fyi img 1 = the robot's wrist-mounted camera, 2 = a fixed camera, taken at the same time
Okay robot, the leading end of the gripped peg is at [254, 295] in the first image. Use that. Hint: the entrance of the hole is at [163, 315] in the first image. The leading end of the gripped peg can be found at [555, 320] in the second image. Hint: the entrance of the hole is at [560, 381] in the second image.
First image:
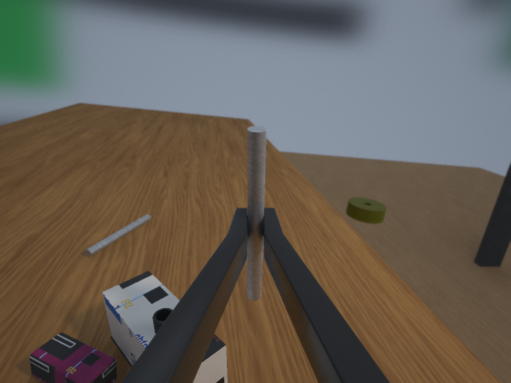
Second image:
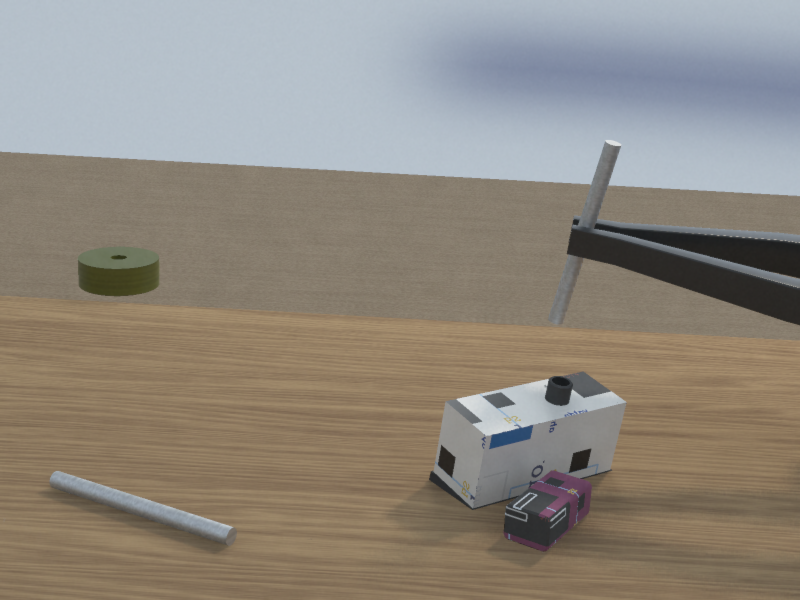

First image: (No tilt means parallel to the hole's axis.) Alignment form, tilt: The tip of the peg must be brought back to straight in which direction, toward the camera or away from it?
The tip must be brought back 6° toward the camera.

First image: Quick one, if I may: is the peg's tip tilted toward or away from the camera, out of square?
Away

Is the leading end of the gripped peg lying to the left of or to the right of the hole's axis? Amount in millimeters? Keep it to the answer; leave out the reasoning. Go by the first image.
38.2 mm right

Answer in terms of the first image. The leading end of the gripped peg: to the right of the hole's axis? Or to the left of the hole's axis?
right

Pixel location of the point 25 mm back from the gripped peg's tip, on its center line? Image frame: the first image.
[255, 249]

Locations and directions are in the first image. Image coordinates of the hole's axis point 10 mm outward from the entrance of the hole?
[161, 296]

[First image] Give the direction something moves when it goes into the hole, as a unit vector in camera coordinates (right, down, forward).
[-0.01, 0.91, 0.42]

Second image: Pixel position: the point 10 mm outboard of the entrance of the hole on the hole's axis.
[566, 357]

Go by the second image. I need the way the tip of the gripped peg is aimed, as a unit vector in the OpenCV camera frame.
[-0.23, 0.88, 0.43]

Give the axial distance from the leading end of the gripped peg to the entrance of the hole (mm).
6.0

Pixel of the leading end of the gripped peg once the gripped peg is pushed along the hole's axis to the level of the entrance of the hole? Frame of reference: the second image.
[552, 334]

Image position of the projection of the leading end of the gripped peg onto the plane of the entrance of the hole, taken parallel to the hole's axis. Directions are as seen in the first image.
[254, 305]

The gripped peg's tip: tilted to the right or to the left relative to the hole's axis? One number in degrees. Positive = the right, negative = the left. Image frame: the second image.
-6
